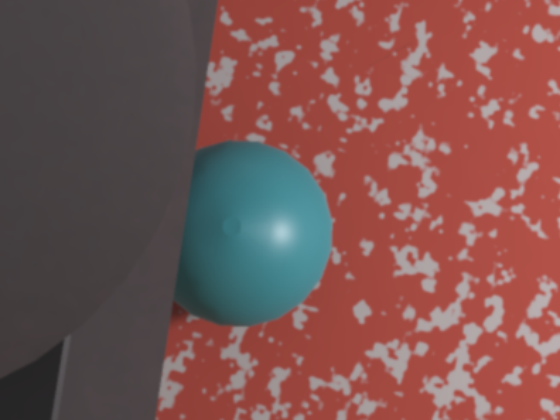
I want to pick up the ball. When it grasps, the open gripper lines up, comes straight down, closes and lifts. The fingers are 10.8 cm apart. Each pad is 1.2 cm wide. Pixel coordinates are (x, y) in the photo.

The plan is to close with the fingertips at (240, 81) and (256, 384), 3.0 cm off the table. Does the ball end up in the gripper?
Yes
